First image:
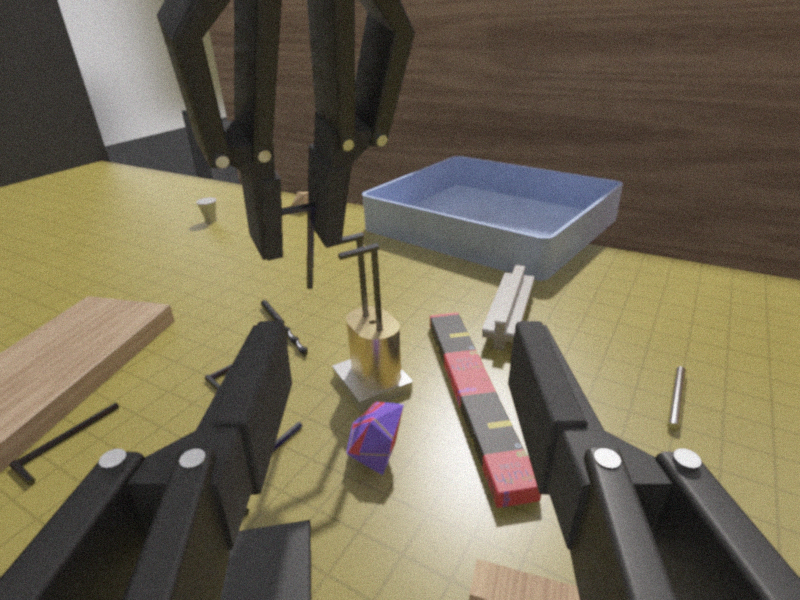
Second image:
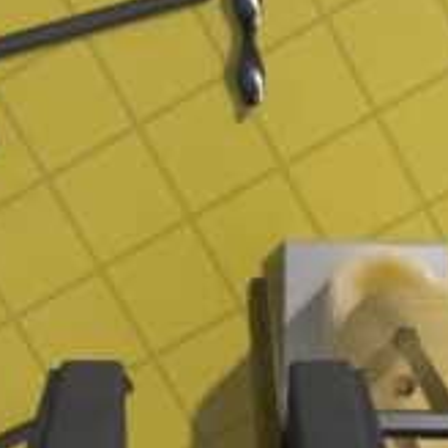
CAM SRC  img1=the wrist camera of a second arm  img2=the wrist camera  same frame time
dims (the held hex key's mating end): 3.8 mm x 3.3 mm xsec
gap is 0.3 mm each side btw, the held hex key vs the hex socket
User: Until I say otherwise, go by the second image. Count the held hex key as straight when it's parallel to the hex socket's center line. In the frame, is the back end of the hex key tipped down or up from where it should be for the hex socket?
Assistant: down
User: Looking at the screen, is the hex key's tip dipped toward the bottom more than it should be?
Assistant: No
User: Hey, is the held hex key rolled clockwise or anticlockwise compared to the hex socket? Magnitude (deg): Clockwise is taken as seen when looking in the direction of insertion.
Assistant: Hard to tell from this view: somewhere between 19° clockwise and 10° anticlockwise. A closer look or another angle would help.
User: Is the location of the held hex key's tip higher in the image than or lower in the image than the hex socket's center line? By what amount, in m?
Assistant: Higher, 0.0206 m
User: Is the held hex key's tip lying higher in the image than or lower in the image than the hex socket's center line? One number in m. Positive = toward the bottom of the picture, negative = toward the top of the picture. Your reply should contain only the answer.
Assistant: -0.0206
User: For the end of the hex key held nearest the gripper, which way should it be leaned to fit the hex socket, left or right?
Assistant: left
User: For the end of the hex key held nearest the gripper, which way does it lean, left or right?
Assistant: right
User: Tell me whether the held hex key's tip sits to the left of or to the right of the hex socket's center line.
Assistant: Left
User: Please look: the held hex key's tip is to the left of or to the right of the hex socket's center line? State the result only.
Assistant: Left
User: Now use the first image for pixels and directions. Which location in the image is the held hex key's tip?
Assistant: (309, 287)
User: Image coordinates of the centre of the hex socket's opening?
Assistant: (372, 322)
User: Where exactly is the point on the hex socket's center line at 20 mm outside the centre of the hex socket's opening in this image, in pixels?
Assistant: (370, 289)
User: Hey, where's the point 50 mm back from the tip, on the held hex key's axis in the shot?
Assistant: (311, 207)
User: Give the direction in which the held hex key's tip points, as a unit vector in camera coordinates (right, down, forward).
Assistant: [-0.14, 0.71, 0.69]
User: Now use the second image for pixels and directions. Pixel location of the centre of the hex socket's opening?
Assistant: (403, 386)
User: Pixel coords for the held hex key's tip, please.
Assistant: (259, 286)
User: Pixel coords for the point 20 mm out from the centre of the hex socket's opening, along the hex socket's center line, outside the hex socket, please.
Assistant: (421, 422)
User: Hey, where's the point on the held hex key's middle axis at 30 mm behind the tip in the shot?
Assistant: (268, 400)
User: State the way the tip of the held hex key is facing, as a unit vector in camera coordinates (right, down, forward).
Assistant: [0.00, -0.50, 0.87]
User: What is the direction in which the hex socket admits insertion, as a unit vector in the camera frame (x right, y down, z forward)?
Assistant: [0.03, -0.21, 0.98]
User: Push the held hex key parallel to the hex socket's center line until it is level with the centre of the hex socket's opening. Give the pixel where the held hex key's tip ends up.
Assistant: (257, 263)
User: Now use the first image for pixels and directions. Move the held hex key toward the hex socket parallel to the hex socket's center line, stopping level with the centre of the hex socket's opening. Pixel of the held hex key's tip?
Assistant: (314, 318)
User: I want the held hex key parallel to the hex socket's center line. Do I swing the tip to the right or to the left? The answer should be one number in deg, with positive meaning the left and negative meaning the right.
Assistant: -8
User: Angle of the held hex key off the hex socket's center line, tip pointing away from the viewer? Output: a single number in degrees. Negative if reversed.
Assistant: 16
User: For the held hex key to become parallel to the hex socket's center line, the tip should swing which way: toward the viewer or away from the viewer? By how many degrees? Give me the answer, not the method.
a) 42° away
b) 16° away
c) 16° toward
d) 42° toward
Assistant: c
